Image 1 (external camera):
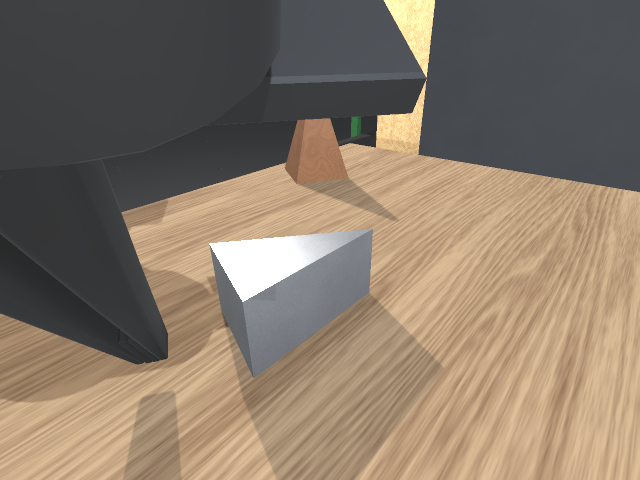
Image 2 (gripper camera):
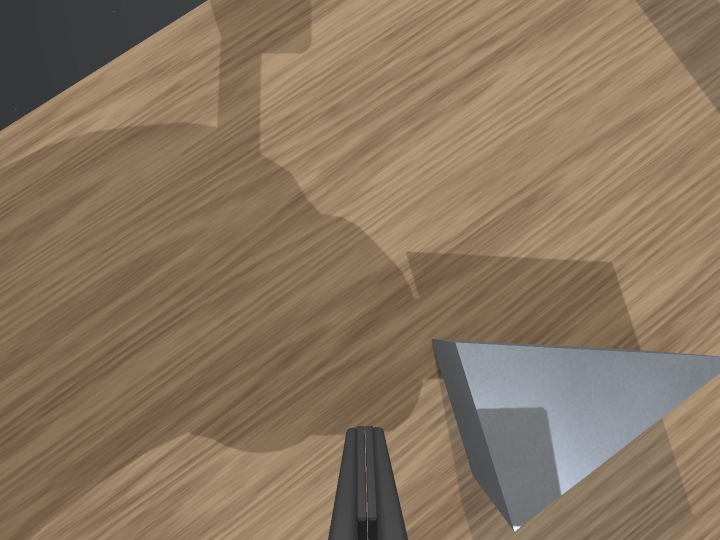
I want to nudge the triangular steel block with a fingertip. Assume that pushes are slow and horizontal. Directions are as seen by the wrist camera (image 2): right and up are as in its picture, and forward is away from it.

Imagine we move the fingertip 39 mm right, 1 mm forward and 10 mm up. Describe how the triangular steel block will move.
It slides along with almost no turn.
